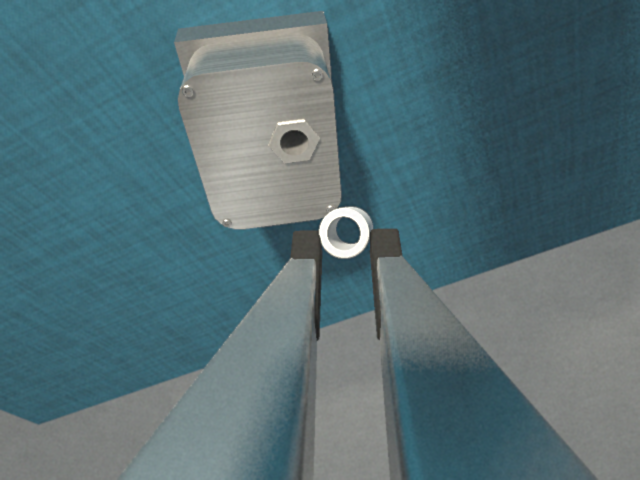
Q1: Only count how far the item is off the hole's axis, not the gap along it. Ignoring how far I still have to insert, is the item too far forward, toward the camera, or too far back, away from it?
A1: It's too far forward.

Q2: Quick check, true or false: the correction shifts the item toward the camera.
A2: False

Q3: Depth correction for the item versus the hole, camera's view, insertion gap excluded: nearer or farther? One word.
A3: farther

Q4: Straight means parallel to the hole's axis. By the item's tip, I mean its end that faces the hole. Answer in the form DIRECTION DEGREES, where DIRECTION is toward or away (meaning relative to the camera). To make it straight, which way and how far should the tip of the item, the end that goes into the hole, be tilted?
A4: toward 38

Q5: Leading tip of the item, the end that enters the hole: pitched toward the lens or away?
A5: Away

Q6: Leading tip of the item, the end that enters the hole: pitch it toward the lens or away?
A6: Toward the lens

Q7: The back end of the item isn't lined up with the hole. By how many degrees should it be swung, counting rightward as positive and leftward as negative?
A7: +10°

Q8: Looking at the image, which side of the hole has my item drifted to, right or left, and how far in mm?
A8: Right, 13.8 mm

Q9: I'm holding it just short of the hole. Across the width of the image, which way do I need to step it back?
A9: To the left.
